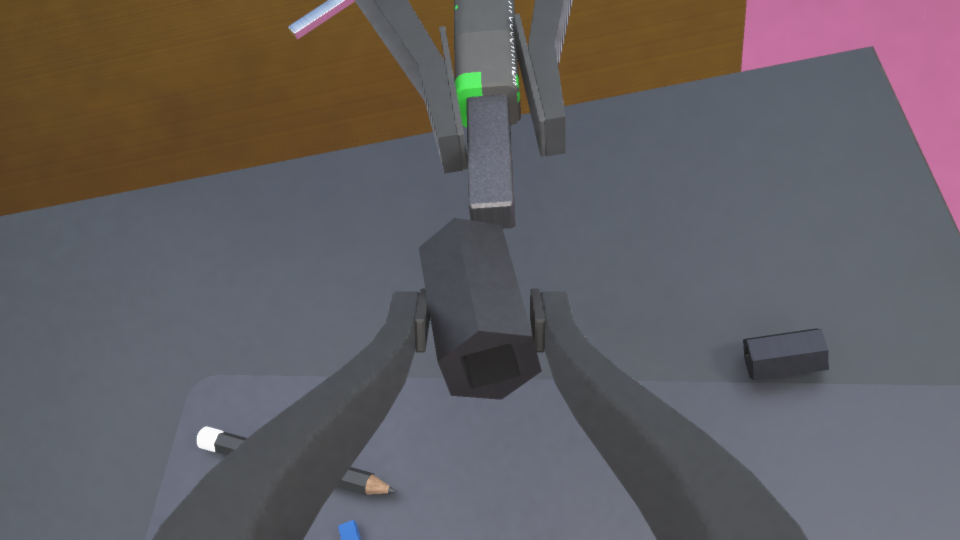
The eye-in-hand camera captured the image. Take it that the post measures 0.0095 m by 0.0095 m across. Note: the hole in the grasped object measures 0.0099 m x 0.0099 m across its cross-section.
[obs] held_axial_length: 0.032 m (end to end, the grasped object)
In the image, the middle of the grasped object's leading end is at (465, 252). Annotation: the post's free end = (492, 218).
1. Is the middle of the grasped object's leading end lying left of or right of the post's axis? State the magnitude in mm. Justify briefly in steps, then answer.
Leading end at (465, 252), post at (492, 218)
Gap along the axis ≈ 6.3 mm
Pushed straight on, it lands at (464, 228)
Its miss has a component of 27.8 px left
Scale that way ≈ 4.67 px/mm
Offset = 27.8 / 4.67 = 6.0 mm
So: Left, 6.0 mm

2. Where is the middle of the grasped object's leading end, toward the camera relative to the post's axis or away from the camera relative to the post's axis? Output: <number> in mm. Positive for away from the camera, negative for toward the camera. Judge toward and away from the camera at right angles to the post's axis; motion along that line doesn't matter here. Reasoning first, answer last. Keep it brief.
Leading end at (465, 252), post at (492, 218)
Gap along the axis ≈ 6.3 mm
Pushed straight on, it lands at (464, 228)
Its miss has a component of 9.2 px away from the camera
Scale that way ≈ 2.7 px/mm
Offset = 9.2 / 2.7 = 3.4 mm
So: 3.4

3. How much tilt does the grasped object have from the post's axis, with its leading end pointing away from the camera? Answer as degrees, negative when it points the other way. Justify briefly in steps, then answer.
If it were straight, the grasped object would be seen about 57° from end-on
It's seen about 42° from end-on
Its back end leans 57 - 42 = 15° toward the camera, so its leading end points away from the camera
So: 15

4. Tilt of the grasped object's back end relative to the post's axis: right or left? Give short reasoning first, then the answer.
Leading end at (465, 252)
30 mm back along its center line: (488, 357)
If it were straight, that would be at (467, 382)
The difference has a component of 22.1 px right
At about 5.24 px/mm, that's 22.1 / 5.24 = 4.2 mm
Its back end leans asin(4.2 / 30) = 8° that way, so its leading end points left
So: Right

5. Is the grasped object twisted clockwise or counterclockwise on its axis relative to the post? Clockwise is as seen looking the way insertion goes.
Counterclockwise

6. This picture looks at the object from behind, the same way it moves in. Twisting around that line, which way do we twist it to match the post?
Clockwise.

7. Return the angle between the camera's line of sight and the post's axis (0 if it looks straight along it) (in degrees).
54 deg

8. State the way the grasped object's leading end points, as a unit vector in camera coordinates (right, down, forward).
[-0.16, -0.67, 0.72]

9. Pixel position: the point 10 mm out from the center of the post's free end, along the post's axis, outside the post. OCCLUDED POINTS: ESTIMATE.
(493, 258)

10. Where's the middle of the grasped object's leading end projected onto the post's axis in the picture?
(493, 243)
